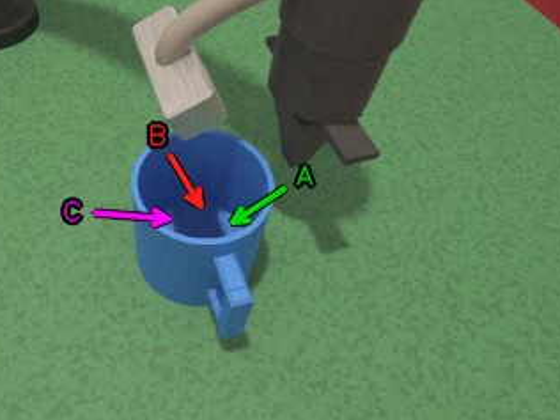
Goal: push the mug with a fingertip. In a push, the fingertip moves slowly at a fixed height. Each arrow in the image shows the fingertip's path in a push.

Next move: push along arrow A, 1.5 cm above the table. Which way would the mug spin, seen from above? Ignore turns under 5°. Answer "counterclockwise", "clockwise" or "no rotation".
no rotation
